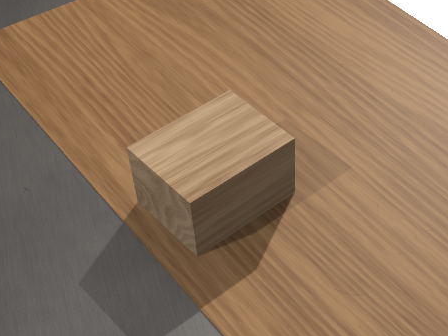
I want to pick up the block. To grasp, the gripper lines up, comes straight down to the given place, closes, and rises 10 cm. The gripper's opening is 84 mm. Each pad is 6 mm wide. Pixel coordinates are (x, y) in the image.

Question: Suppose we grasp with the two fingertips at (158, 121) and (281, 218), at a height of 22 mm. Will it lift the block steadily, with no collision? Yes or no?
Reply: Yes
